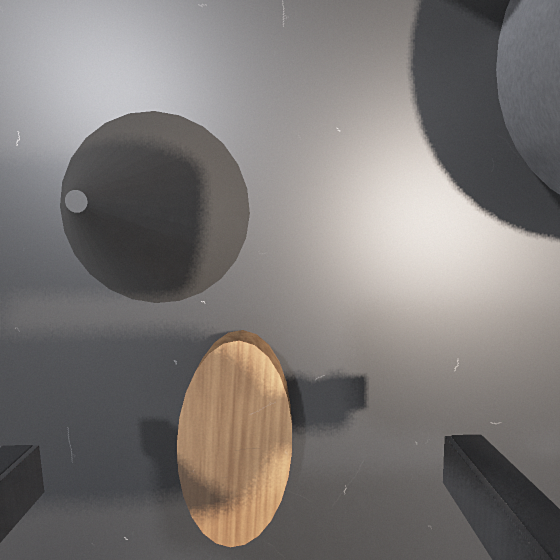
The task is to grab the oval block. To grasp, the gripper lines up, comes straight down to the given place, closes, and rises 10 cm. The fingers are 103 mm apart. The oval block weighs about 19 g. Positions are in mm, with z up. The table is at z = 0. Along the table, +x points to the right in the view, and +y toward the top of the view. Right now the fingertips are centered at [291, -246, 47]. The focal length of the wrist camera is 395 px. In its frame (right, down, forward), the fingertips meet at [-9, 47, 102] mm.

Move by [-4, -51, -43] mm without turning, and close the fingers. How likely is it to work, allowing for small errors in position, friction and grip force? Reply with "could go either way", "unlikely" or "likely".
could go either way
